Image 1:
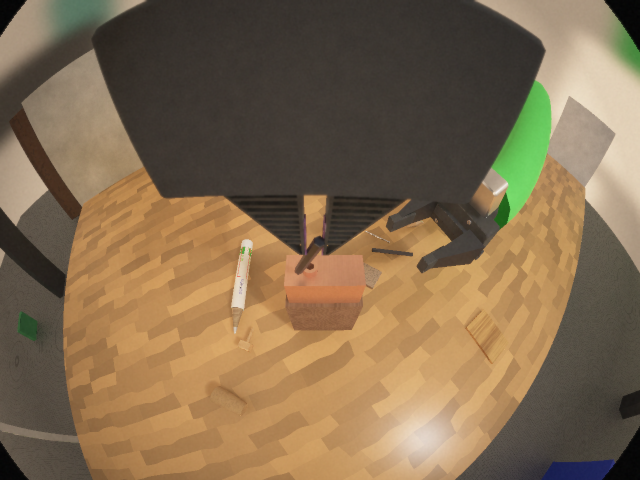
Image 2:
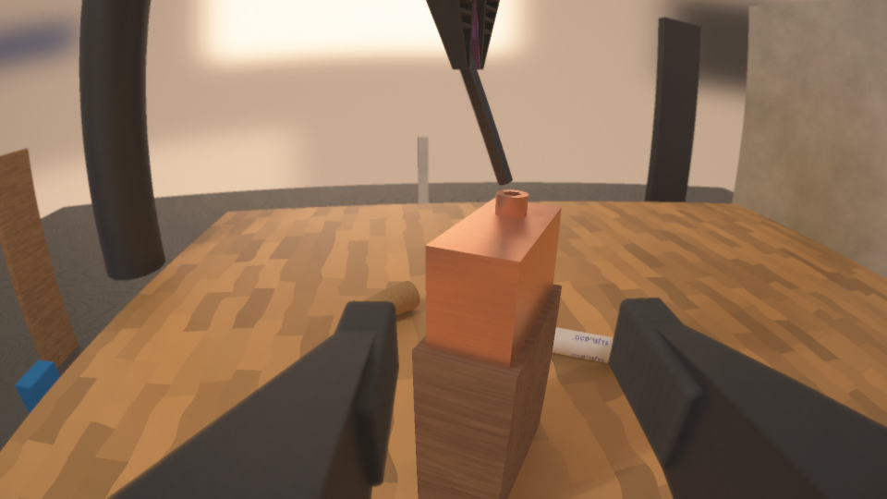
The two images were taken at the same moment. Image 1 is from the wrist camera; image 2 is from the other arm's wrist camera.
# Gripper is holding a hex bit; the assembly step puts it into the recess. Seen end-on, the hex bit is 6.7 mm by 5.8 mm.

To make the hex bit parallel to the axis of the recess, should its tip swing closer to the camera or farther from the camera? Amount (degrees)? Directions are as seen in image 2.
10° closer
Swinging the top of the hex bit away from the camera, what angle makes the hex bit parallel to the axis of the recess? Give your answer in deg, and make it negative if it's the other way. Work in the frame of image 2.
10
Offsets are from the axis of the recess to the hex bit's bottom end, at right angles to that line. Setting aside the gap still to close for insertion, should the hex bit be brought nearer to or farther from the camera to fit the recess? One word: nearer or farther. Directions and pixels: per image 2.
nearer
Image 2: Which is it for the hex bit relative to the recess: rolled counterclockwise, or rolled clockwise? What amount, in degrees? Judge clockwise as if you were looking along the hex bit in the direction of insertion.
Can't tell exactly from this view: probably between 15° clockwise and 13° counterclockwise. A closer look or another angle would help.
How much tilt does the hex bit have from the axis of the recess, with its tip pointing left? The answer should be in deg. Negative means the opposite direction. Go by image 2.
-19
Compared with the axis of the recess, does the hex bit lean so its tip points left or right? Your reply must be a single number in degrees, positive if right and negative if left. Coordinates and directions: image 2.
19
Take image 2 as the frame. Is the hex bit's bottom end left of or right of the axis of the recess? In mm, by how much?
2.9 mm left
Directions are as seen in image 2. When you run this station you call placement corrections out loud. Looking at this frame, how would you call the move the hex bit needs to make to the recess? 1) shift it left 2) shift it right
2
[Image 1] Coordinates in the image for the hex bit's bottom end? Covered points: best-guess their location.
[298, 270]
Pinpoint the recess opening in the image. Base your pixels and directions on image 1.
[309, 266]
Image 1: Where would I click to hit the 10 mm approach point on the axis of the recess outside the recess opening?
[309, 259]
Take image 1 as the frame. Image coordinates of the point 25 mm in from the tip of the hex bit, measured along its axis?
[304, 262]
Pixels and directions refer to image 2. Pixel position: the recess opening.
[512, 193]
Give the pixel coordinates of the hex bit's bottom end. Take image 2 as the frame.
[505, 182]
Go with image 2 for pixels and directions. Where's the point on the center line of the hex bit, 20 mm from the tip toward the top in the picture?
[490, 135]
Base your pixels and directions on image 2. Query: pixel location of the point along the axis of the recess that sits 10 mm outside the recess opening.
[513, 167]
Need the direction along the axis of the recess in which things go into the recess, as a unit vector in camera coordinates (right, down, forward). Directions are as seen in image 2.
[-0.01, 0.93, 0.36]
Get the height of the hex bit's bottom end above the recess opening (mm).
2.1
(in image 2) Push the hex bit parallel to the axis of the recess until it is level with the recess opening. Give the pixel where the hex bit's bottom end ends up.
[505, 187]
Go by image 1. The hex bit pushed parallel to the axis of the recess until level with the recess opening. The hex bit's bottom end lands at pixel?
[298, 272]
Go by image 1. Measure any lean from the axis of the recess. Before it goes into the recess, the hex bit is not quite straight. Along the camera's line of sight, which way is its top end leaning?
Toward the camera
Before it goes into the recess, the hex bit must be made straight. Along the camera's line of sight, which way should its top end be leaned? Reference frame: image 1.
Away from the camera
